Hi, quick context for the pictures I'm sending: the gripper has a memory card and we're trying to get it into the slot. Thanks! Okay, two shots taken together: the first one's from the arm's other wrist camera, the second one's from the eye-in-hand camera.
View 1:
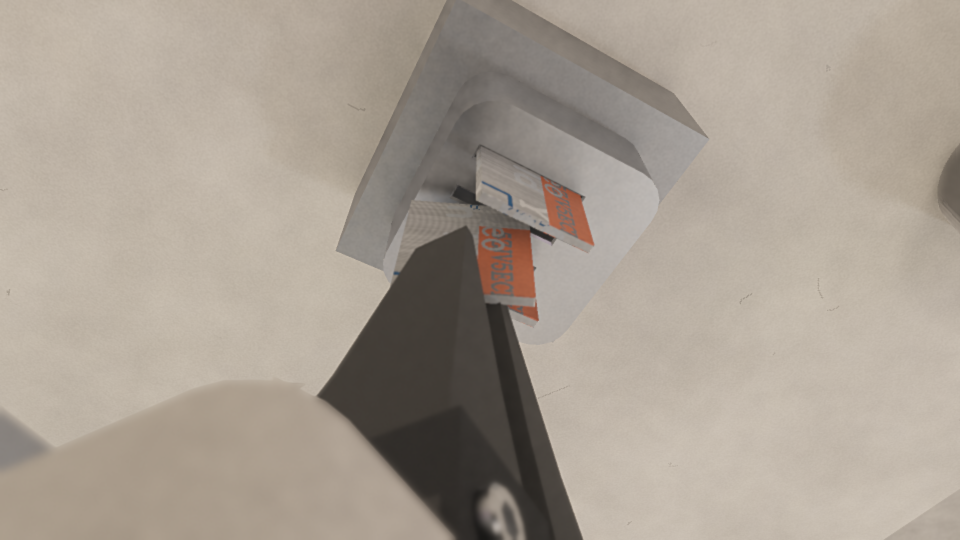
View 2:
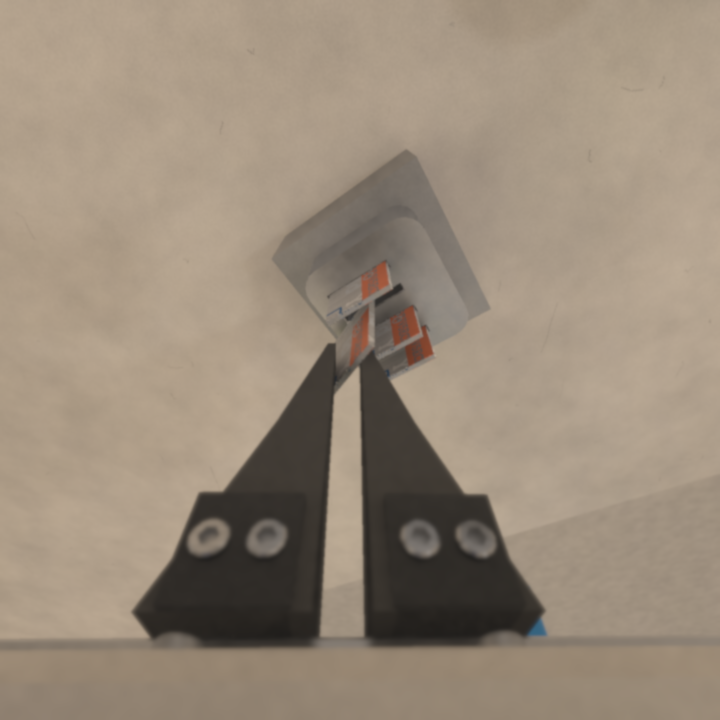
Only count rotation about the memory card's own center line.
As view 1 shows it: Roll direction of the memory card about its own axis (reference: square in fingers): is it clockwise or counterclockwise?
clockwise

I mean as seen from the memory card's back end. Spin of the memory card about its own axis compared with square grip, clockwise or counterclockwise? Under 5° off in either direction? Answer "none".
clockwise
